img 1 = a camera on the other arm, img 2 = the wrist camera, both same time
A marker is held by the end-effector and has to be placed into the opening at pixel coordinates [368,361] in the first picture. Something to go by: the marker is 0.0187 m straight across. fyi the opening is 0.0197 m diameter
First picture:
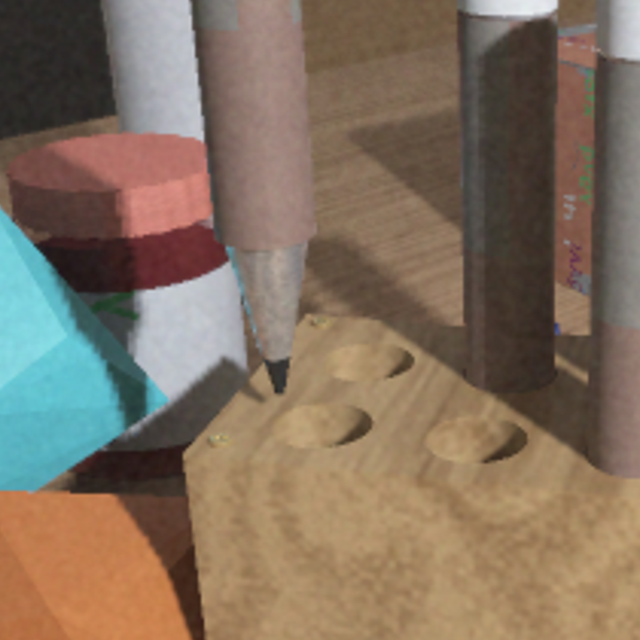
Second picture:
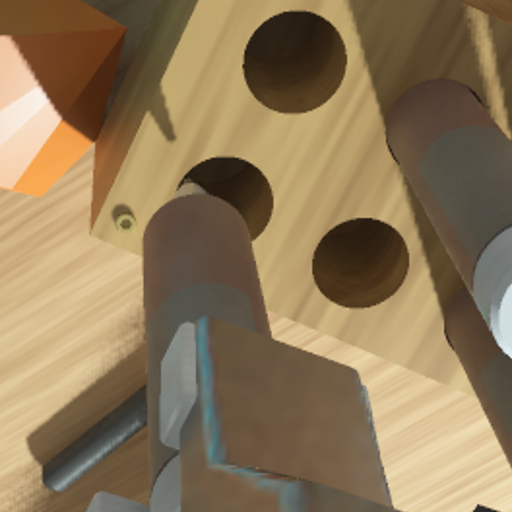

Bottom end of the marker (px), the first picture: [280, 393]
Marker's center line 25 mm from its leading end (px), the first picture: [269, 272]
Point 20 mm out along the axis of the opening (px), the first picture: [363, 273]
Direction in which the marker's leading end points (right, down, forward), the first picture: [0.00, 0.89, 0.47]
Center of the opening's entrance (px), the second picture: [294, 63]
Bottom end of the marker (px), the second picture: [188, 183]
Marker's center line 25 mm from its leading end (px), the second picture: [194, 229]
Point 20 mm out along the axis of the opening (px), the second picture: [307, 91]
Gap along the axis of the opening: 4.8 mm
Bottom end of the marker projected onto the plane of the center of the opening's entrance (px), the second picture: [187, 174]
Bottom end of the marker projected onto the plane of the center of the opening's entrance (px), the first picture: [281, 415]
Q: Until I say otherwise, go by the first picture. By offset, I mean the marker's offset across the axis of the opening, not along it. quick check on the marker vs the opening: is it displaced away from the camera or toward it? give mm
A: toward the camera, 23.4 mm
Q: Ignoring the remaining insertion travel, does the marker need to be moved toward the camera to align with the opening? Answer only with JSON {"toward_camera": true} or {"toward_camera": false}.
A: {"toward_camera": false}
